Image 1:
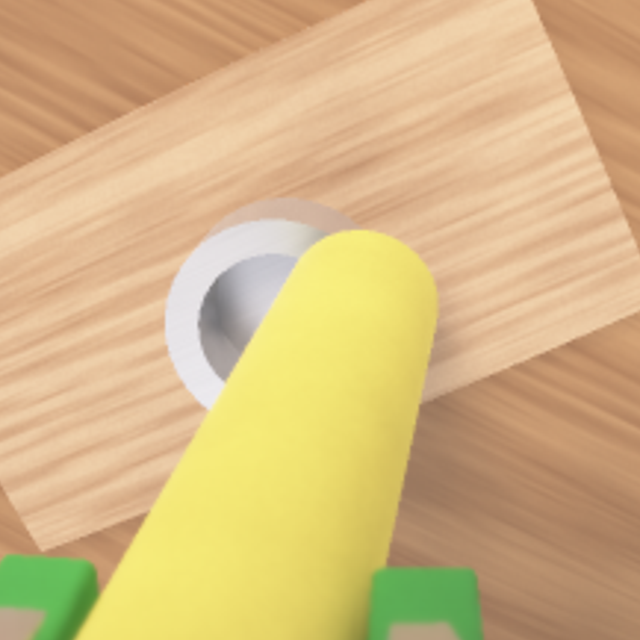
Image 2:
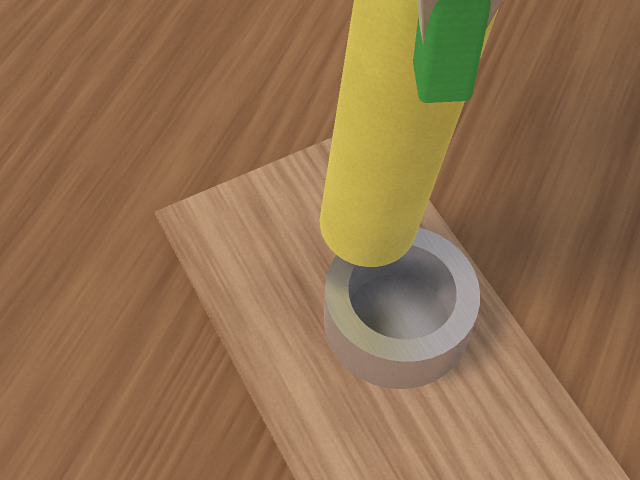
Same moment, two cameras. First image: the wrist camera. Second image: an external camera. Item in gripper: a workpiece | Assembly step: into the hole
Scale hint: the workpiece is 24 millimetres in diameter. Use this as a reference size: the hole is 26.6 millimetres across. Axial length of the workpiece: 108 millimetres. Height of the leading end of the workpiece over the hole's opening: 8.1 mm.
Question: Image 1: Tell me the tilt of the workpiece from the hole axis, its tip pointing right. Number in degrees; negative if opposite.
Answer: 3
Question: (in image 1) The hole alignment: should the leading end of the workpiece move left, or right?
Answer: left
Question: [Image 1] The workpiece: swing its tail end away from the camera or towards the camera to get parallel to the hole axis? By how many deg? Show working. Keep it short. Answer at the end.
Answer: Tip at (362, 303)
50 mm back along its center line: (303, 453)
If it were straight, that would be at (335, 433)
The difference has a component of 29.8 px away from the camera
At about 7.75 px/mm, that's 29.8 / 7.75 = 3.8 mm
Its tail end leans asin(3.8 / 50) = 4° that way, so its tip points towards the camera
So: towards, 4 deg
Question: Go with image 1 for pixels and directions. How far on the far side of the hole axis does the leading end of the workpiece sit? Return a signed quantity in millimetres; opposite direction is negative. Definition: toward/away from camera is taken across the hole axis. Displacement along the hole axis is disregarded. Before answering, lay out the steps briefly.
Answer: Image 1: tip at (362, 303), hole at (276, 331)
Image 2: tip at (368, 223), hole at (402, 290)
Let g be the gap along the axis, d the offset away from image 1's camera, and s the offset to the right in image 1
s ≈ 11.8 mm
In image 1 it looks -9.1 mm out along the axis: 0.35 g + 0.93 d - 0.08 s = -9.1
In image 2 it looks 14.6 mm out along the axis: 0.49 g - 0.03 d + 0.87 s = 14.6
Solving: g = 8.1 mm, d = -11.8 mm
So: -11.8
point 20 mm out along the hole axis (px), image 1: (258, 374)
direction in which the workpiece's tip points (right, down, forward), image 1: [0.08, -0.26, 0.96]
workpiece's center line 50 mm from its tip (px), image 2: (399, 102)
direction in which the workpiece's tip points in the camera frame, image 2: [-0.07, 0.46, 0.89]
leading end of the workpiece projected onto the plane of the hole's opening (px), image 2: (366, 240)
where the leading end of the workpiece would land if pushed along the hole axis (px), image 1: (365, 288)
